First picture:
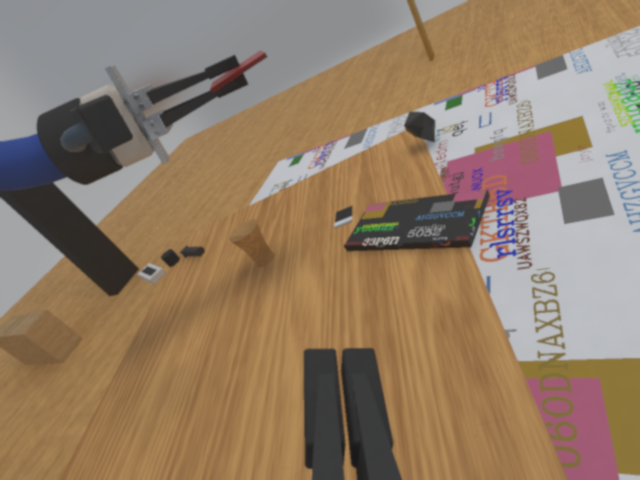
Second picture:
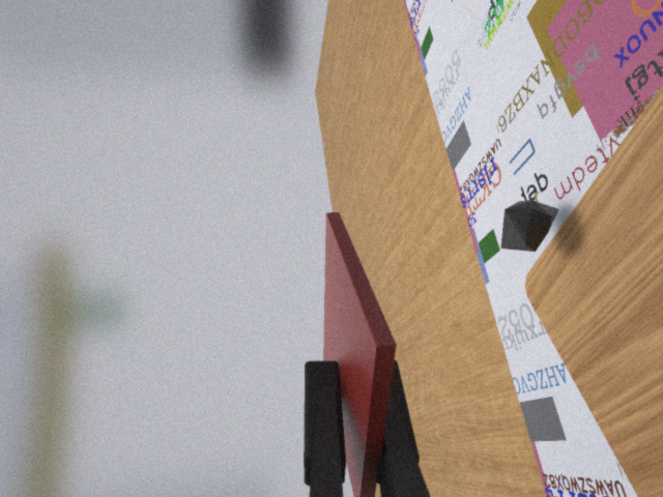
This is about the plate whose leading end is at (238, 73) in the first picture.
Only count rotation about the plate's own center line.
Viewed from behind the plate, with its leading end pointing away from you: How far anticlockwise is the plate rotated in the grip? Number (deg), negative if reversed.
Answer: -8
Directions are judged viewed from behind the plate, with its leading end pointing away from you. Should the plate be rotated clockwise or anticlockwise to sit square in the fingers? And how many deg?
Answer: anticlockwise, 8 degrees
